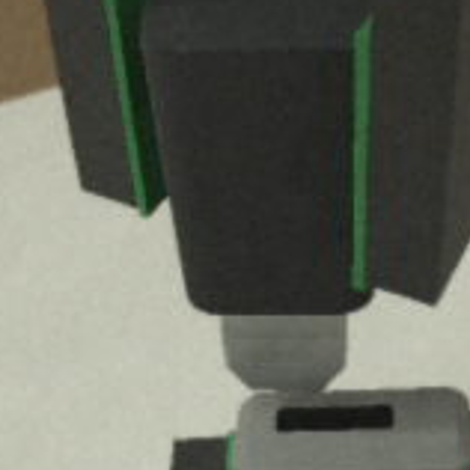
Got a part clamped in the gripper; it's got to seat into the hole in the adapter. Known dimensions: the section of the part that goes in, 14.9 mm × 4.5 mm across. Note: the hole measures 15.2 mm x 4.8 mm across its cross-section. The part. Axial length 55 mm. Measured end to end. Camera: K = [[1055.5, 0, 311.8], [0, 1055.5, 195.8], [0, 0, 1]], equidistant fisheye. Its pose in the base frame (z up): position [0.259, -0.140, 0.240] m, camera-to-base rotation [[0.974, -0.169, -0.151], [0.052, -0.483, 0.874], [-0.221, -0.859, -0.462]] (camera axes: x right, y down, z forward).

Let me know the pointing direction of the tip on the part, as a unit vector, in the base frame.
[-0.21, 0.22, -0.95]
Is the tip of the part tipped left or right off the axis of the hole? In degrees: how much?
left, 3°
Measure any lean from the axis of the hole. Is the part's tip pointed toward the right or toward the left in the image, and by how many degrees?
Toward the left, 3°
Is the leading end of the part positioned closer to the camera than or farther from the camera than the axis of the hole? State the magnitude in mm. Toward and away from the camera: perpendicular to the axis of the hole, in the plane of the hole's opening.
farther, 1.7 mm
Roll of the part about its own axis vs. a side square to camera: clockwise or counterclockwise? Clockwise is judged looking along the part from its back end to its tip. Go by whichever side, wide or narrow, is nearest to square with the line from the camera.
clockwise
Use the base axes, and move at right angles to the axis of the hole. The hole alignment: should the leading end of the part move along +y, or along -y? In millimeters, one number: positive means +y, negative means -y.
-1.0
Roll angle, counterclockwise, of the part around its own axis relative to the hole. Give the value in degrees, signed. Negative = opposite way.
2
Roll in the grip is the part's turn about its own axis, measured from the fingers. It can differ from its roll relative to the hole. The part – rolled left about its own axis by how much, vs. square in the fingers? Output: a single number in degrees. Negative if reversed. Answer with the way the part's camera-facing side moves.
-25
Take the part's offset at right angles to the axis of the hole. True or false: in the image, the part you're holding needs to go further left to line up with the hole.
False
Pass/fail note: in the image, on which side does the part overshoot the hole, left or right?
Left
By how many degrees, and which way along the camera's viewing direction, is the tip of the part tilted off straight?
13° away from the camera
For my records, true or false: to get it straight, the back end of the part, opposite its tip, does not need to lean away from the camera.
False
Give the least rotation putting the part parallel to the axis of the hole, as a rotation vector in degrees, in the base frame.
[-12, -4, 2]
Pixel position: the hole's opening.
x=334, y=418
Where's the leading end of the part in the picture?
x=287, y=382
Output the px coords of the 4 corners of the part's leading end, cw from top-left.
x=250, y=373, x=324, y=373, x=324, y=390, x=249, y=391
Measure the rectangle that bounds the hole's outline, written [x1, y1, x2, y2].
[273, 404, 393, 432]
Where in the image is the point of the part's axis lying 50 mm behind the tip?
x=269, y=47
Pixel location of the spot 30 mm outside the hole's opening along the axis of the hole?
x=316, y=215
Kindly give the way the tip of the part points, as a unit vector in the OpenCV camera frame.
[0.02, 0.75, 0.66]
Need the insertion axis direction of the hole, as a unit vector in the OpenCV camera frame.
[0.08, 0.87, 0.48]
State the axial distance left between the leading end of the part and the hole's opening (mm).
5.4 mm
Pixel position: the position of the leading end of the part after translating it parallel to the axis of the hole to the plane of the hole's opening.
x=291, y=414
